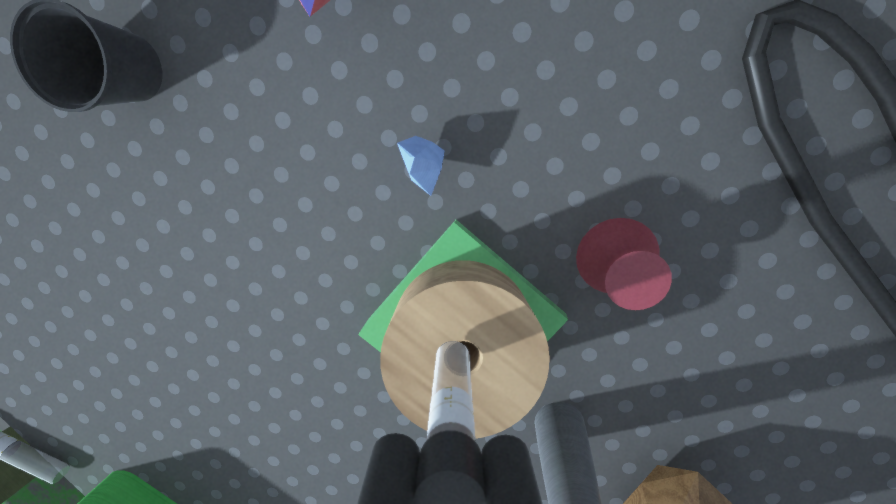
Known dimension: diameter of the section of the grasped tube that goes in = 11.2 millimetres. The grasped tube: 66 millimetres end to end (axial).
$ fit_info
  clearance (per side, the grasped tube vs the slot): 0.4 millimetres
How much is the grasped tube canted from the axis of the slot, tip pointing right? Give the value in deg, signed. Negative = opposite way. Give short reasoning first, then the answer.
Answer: Tip at x=452, y=355
50 mm back along its center line: x=450, y=448
If it were straight, that would be at x=452, y=448
The difference has a component of 1.6 px left
At about 4.47 px/mm, that's 1.6 / 4.47 = 0.4 mm
Its rear end leans asin(0.4 / 50) = 0° that way
Answer: 0

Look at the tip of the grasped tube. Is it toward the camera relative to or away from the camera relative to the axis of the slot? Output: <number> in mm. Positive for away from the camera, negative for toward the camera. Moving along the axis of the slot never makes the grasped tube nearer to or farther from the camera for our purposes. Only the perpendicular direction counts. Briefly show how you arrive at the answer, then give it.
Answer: Tip at x=452, y=355, slot at x=463, y=358
Gap along the axis ≈ 3.6 mm
Pushed straight in, it lands at x=452, y=350
Its miss has a component of 7.4 px toward the camera
Scale that way ≈ 2.69 px/mm
Offset = 7.4 / 2.69 = 2.8 mm
Answer: -2.8

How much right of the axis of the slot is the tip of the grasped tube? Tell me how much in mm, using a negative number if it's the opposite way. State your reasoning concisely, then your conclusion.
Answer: Tip at x=452, y=355, slot at x=463, y=358
Gap along the axis ≈ 3.6 mm
Pushed straight in, it lands at x=452, y=350
Its miss has a component of 10.3 px left
Scale that way ≈ 2.86 px/mm
Offset = 10.3 / 2.86 = 3.6 mm
Answer: -3.6

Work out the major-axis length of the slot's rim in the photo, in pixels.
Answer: 34 px

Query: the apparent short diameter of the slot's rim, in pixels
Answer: 32 px

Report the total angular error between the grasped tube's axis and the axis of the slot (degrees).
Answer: 0°
